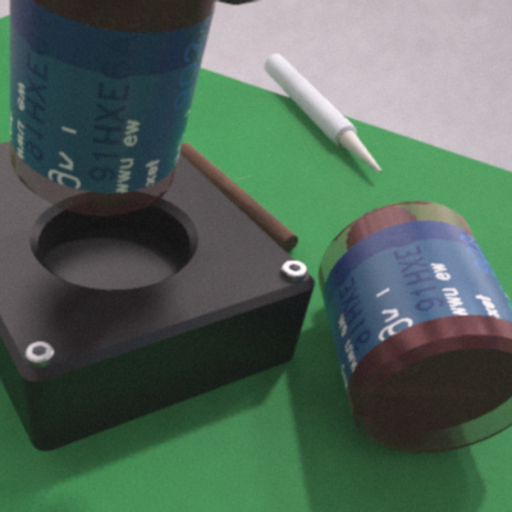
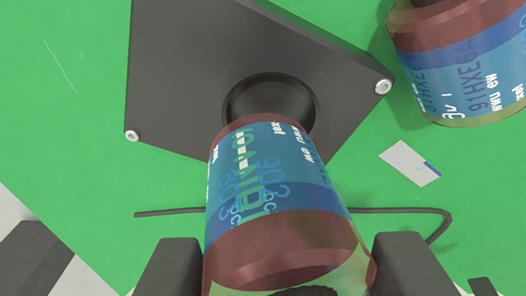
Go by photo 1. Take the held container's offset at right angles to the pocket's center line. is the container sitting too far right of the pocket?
no
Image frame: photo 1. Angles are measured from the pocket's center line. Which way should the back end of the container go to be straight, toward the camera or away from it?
Away from the camera, by 6°.
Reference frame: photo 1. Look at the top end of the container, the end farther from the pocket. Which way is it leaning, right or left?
Right
